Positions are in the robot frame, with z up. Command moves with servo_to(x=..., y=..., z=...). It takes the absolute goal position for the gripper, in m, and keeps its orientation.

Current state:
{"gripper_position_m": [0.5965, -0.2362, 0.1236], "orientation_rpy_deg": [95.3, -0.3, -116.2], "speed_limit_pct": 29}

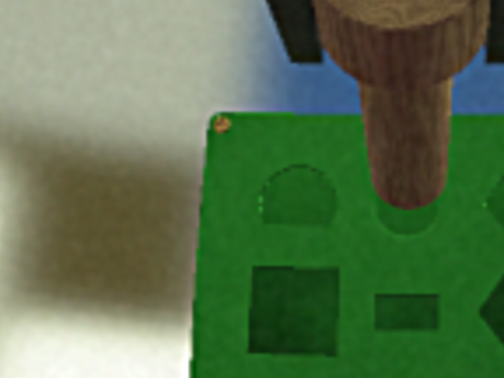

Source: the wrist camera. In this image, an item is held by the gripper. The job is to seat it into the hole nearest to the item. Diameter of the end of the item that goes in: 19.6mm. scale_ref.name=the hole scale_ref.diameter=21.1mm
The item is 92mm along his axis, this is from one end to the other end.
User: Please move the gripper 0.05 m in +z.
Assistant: servo_to(x=0.5965, y=-0.2362, z=0.1736)
